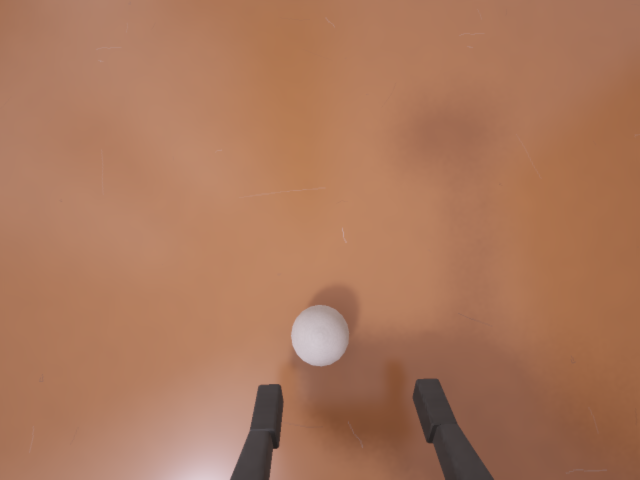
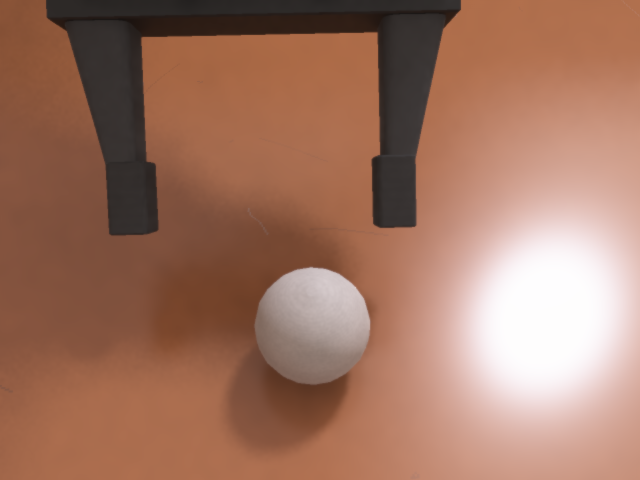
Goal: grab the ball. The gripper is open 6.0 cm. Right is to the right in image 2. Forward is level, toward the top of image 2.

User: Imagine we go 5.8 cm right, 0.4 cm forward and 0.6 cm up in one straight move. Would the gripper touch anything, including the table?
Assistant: No
